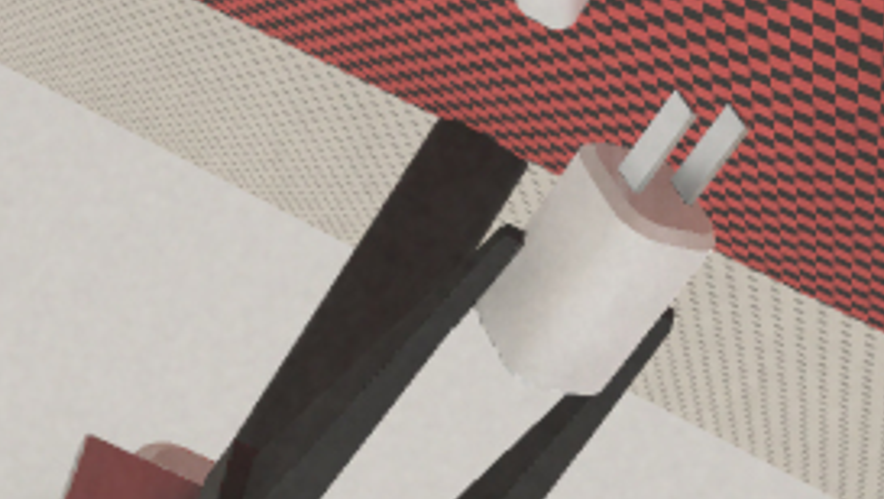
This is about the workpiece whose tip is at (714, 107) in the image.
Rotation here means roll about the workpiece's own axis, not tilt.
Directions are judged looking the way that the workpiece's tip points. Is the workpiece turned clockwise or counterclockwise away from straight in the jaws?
Clockwise

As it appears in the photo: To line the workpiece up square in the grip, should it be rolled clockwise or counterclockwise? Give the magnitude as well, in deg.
Clockwise, 28°

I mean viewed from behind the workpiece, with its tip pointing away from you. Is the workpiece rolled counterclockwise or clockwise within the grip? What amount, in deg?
Clockwise, 28°

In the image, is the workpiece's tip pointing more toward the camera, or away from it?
Toward
